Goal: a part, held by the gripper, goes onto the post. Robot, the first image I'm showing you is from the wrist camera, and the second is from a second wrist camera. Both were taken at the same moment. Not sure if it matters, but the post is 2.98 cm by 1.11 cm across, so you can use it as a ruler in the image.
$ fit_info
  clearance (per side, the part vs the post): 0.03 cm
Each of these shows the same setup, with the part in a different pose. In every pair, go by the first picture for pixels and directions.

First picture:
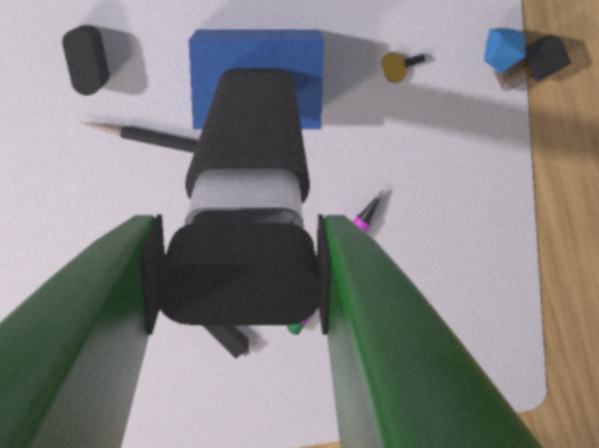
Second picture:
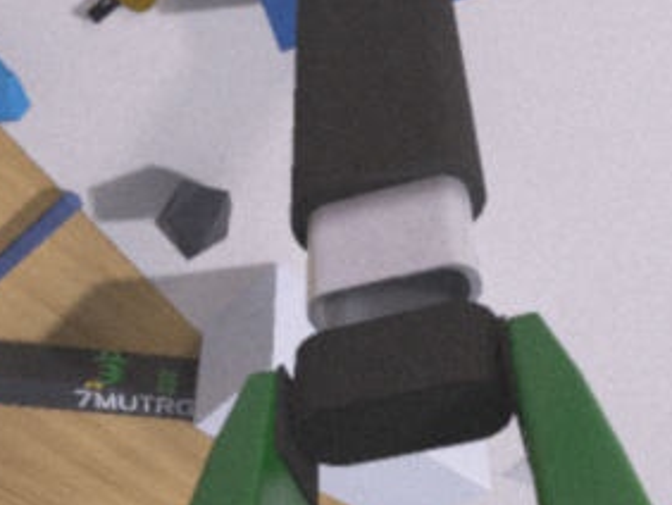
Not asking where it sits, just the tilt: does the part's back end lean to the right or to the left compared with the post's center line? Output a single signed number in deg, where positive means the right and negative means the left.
0.0

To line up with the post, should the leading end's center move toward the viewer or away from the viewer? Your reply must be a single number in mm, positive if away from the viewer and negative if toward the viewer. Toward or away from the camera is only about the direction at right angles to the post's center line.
0

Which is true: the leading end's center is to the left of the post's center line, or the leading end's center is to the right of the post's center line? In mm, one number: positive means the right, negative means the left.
0

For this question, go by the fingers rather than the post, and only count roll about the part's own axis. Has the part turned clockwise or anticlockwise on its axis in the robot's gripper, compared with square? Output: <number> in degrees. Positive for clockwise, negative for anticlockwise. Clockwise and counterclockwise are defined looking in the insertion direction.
0.0

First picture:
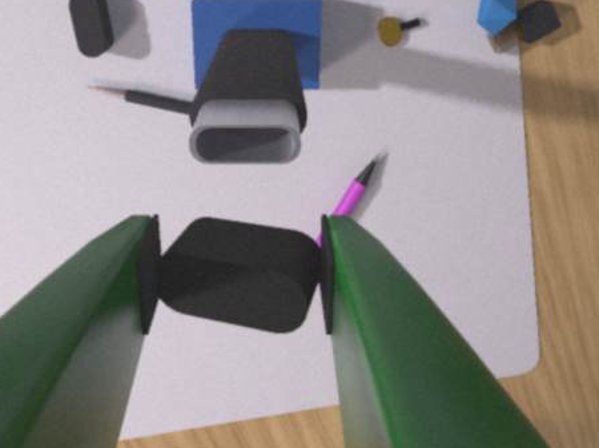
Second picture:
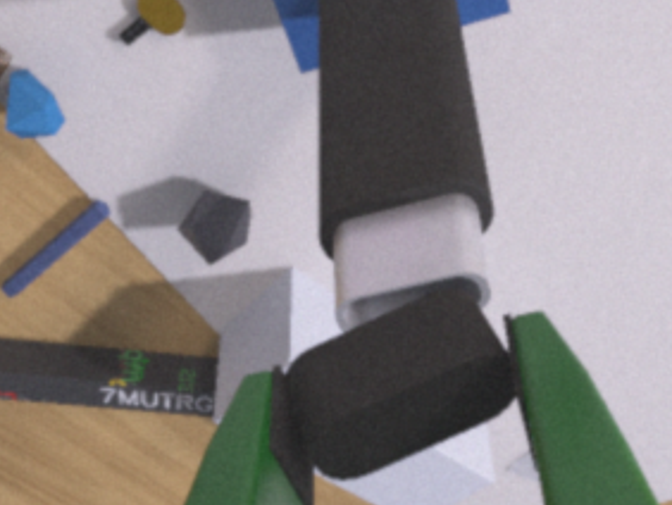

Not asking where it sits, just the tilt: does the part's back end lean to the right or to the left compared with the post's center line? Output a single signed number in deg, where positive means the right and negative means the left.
-16.6

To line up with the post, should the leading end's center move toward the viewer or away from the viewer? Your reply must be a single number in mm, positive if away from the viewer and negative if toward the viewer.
-16

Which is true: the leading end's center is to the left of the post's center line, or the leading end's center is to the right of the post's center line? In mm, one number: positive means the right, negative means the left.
4

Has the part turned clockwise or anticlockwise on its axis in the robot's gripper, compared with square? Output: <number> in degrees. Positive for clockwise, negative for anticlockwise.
0.1

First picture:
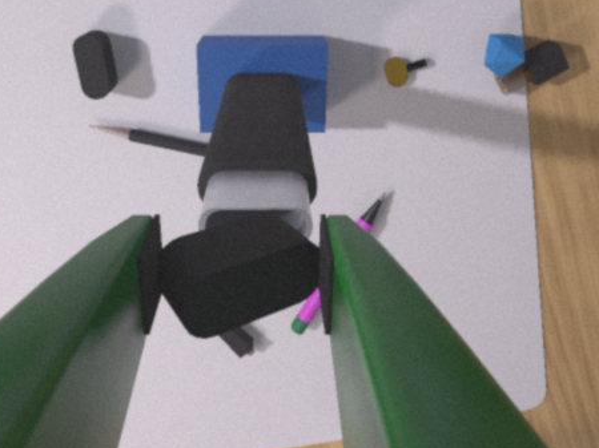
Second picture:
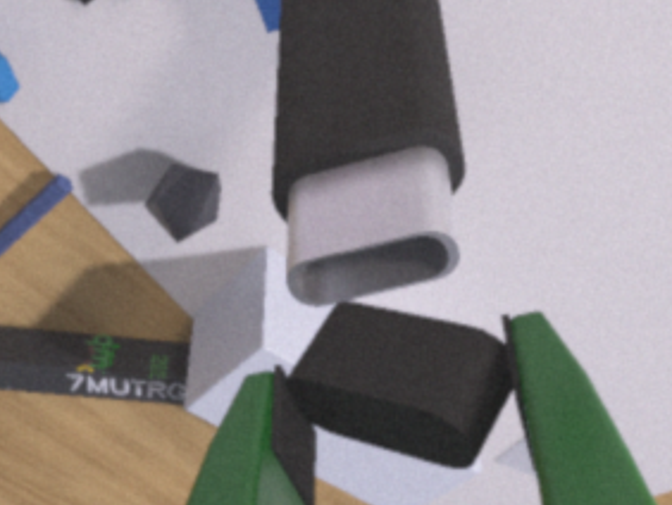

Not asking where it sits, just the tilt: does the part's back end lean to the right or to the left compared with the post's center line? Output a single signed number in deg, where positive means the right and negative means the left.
30.6

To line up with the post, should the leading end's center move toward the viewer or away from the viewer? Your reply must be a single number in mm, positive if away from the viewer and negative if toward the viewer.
2

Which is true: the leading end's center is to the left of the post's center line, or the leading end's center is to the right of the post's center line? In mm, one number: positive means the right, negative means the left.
-7

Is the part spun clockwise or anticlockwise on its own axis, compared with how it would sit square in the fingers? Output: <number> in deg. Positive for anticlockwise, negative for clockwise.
0.3
